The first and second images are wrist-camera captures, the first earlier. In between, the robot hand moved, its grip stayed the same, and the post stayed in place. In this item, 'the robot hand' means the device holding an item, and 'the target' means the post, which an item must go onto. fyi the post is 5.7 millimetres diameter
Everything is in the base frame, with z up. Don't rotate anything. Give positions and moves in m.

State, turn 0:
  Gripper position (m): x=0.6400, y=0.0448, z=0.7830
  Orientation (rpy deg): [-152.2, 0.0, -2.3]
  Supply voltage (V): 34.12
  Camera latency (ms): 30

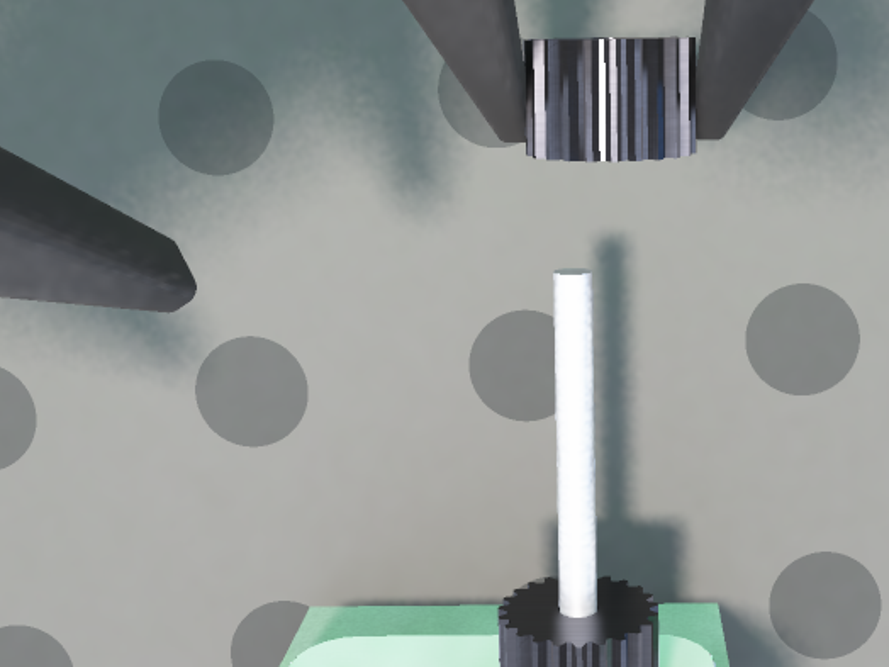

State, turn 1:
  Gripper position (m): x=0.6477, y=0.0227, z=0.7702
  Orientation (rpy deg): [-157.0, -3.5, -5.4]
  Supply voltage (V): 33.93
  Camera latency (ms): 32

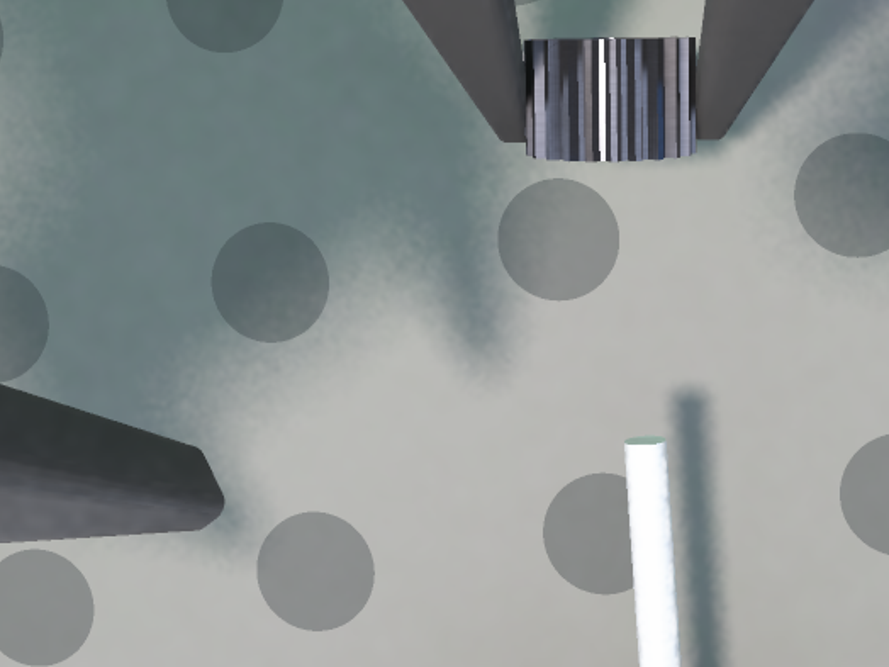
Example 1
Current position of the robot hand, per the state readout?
x=0.6477, y=0.0227, z=0.7702

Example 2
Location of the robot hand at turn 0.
x=0.6400, y=0.0448, z=0.7830

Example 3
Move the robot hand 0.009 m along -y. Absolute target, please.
x=0.6477, y=0.0137, z=0.7702
